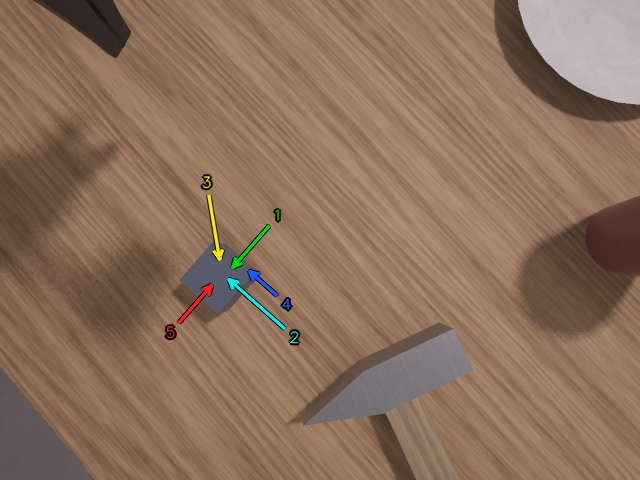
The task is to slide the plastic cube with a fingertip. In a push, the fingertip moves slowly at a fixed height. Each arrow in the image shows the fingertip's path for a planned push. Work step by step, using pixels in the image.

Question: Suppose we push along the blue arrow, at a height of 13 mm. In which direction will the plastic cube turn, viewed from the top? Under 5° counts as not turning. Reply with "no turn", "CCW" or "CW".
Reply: Center of mass: [222, 276]
Path: [276, 294] to [249, 271]
Looking along the push, its line passes 14 mm right of the center of mass.
Pushing on the right turns it counterclockwise.
Answer: CCW
